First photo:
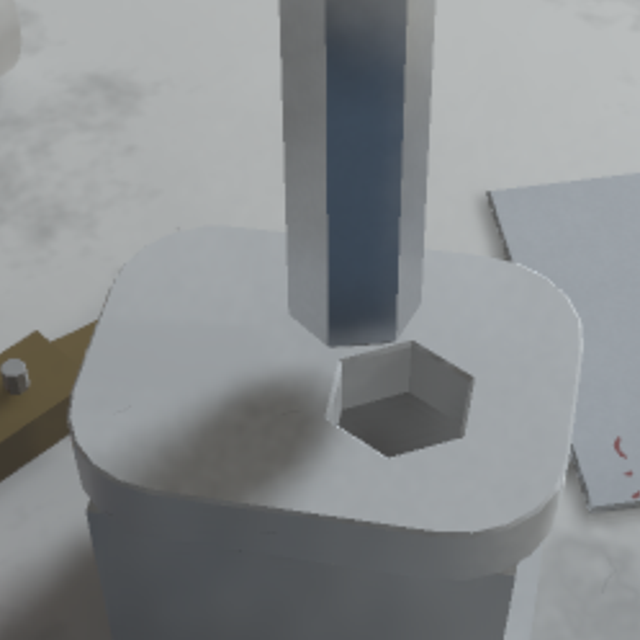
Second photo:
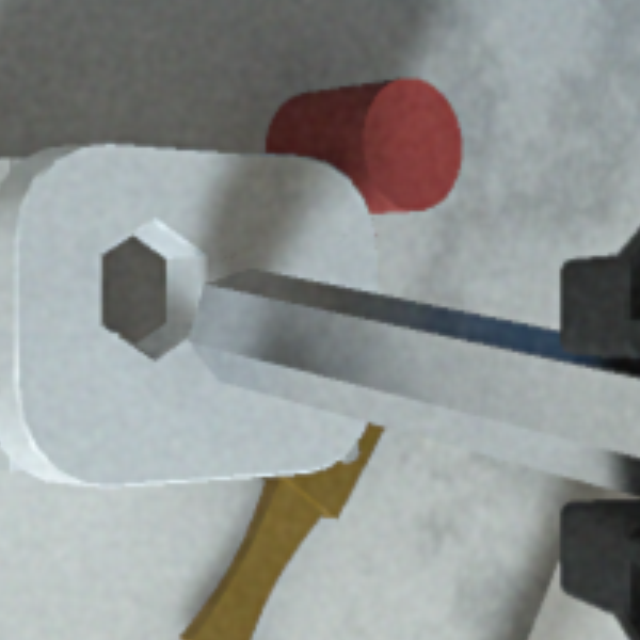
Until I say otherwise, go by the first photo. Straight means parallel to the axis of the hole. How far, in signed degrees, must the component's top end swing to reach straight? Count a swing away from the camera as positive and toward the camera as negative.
-9°
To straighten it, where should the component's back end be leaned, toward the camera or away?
It should be leaned toward the camera.
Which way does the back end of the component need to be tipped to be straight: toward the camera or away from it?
The back end needs to be tipped toward the camera.
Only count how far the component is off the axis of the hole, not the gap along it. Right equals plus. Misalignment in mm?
-5 mm
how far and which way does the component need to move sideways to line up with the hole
5 mm right
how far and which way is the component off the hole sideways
5 mm left
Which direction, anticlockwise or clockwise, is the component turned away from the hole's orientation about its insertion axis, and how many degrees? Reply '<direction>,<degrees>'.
clockwise,13
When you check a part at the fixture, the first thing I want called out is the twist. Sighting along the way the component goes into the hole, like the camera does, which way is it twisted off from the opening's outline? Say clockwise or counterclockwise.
clockwise
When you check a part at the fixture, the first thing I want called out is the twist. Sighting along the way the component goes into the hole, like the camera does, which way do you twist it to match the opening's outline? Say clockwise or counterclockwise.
counterclockwise
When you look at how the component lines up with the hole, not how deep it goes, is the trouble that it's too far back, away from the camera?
Yes
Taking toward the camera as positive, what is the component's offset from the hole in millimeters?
-5 mm
